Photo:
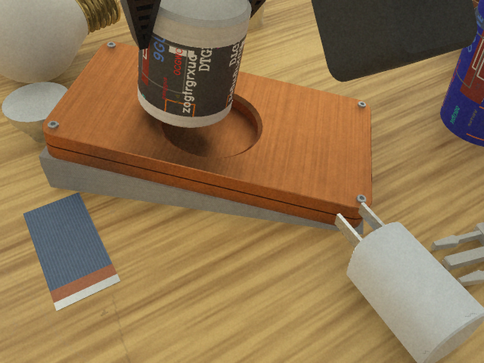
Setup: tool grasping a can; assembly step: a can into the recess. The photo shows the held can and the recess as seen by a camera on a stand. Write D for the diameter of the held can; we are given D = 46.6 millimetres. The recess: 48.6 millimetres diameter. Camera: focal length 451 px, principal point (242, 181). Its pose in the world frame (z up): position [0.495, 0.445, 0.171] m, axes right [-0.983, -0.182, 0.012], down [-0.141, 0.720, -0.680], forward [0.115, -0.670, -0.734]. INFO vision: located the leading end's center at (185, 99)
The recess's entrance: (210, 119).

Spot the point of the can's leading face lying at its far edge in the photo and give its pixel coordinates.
(188, 76)

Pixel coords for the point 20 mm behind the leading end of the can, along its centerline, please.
(189, 65)

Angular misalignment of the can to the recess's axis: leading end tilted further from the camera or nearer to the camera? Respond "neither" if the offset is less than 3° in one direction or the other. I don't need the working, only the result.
neither

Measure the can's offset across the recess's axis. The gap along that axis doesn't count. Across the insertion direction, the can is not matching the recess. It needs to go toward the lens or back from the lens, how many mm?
Toward the lens, 9.1 mm.

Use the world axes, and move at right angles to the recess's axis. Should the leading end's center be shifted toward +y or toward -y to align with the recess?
+y

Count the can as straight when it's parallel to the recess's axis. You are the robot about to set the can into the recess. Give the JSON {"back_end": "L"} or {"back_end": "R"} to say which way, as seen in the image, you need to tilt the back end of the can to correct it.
{"back_end": "L"}

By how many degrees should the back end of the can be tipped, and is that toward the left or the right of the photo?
2°, toward the left.

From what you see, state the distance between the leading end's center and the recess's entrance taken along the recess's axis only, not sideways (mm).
3.4

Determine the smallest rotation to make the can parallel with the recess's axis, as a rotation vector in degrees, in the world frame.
[-3, 2, 0]

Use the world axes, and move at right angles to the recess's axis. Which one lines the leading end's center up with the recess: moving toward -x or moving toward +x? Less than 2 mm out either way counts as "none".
-x

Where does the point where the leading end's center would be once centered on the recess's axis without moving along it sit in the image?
(211, 114)

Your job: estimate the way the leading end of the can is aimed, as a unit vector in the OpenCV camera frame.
[-0.19, 0.68, 0.71]

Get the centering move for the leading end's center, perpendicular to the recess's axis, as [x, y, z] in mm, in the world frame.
[-14.9, 6.4, -2.1]

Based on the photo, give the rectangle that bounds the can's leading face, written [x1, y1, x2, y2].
[141, 75, 226, 127]

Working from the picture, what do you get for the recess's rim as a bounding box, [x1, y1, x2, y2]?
[161, 89, 258, 154]
